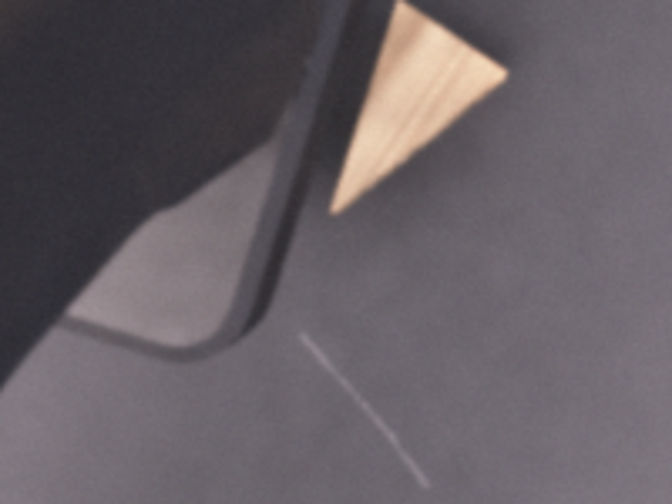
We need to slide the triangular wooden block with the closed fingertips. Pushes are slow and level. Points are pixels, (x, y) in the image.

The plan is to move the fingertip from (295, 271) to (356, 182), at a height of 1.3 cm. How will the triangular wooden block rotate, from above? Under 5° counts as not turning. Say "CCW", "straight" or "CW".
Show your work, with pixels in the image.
In the image, it goes mostly up.
The center of mass is at (413, 98).
The push's line passes through the center of mass.
Pushing up, through the center of mass, slides it with almost no turn.
Answer: straight
